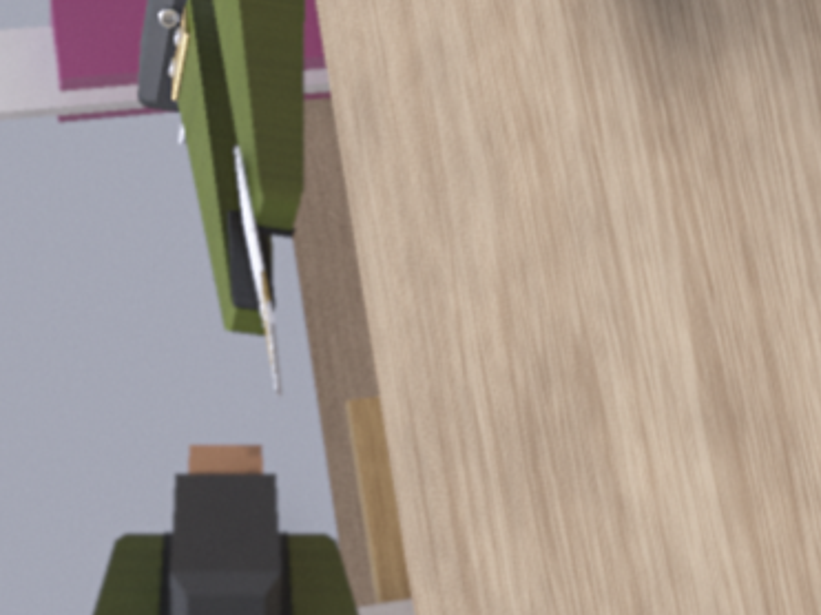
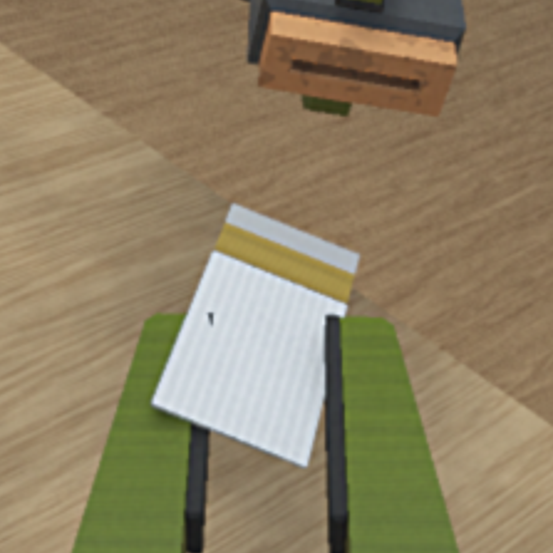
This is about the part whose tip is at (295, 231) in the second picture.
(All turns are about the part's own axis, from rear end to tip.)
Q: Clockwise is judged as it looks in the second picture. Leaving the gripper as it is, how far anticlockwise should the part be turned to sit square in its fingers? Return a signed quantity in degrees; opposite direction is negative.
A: 18
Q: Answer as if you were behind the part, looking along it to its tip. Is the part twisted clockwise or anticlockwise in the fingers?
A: Clockwise
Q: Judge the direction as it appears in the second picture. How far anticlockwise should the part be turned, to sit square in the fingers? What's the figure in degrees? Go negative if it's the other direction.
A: 18
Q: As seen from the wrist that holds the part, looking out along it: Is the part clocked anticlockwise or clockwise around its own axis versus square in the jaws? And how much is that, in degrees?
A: 18° clockwise
